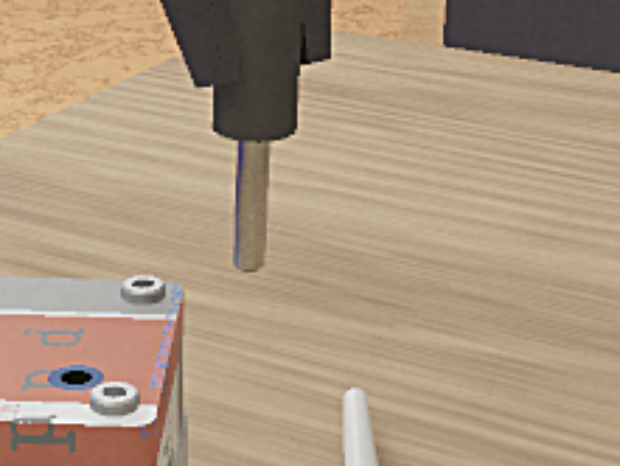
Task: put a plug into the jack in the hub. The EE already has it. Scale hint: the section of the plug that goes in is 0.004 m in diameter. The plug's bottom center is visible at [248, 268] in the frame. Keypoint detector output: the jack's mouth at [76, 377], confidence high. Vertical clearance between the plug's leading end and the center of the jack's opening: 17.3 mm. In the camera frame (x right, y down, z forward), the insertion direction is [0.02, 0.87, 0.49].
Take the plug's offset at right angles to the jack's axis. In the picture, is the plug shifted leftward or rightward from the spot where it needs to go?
It's shifted rightward.

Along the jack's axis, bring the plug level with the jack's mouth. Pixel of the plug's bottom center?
[246, 393]

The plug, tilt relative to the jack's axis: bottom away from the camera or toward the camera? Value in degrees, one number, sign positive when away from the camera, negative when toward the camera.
1

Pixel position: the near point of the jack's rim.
[75, 385]

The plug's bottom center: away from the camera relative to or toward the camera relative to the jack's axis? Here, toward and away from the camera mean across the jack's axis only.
toward

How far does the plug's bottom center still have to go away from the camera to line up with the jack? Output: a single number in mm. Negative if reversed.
4.9

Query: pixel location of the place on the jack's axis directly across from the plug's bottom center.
[71, 254]

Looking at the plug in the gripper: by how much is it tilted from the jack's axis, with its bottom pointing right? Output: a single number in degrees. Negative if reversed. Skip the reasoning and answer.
-1

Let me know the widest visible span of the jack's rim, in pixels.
33

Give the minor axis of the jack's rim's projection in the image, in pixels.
14

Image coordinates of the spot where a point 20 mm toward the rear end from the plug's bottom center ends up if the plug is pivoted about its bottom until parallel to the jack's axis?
[251, 110]

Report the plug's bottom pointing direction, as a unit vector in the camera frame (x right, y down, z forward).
[0.00, 0.86, 0.51]
